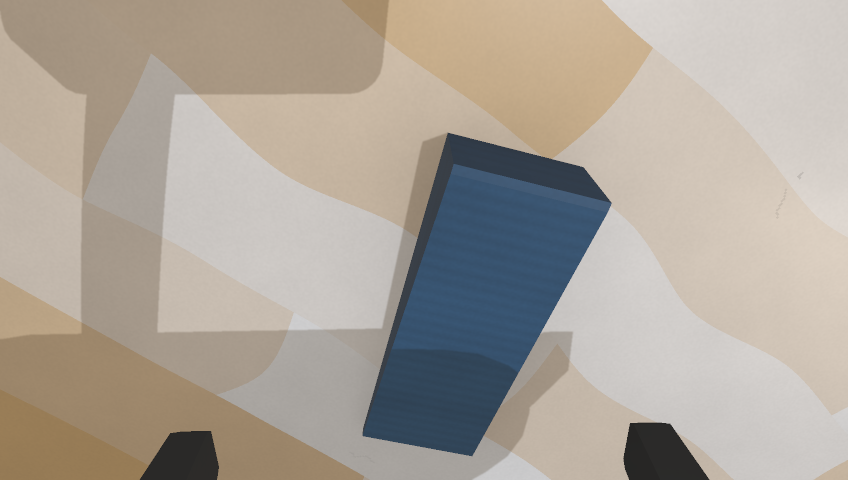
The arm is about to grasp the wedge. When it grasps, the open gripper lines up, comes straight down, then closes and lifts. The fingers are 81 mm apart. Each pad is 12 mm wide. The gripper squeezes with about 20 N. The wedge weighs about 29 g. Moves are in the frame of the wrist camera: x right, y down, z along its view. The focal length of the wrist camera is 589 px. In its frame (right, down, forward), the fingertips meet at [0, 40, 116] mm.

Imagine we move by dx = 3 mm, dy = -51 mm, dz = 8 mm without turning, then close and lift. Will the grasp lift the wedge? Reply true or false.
true

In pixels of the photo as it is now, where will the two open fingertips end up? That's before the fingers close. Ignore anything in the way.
[242, 192] and [626, 186]

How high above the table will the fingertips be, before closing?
7 mm

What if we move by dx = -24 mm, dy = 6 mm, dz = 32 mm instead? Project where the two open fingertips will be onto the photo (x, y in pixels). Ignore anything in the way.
[166, 427] and [488, 421]

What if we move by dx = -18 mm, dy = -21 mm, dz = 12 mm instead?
[153, 331] and [525, 324]
